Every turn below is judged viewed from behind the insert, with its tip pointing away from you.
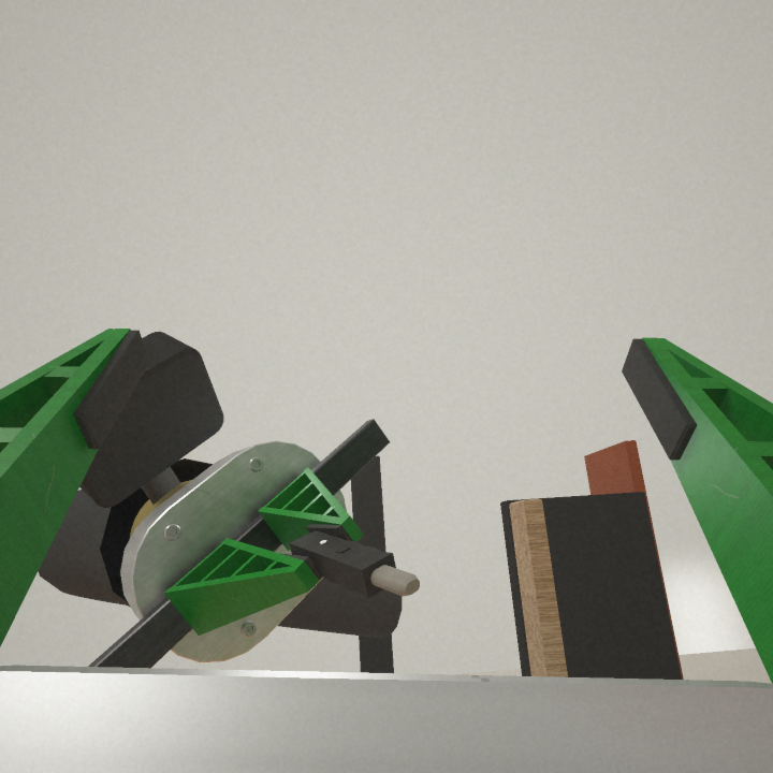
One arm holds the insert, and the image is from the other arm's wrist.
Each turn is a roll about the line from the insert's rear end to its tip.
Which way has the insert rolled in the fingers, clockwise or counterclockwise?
Counterclockwise
